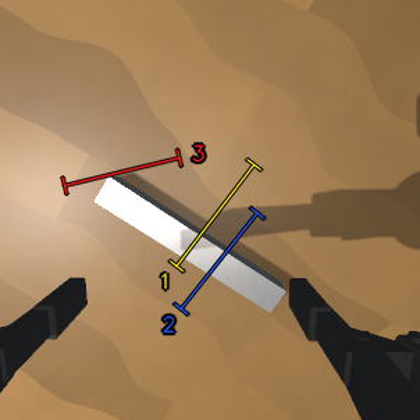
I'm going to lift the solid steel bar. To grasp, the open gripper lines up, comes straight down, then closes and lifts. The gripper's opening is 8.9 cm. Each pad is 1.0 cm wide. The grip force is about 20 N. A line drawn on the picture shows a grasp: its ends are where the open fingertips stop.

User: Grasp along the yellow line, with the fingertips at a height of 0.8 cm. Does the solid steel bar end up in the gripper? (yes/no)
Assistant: yes
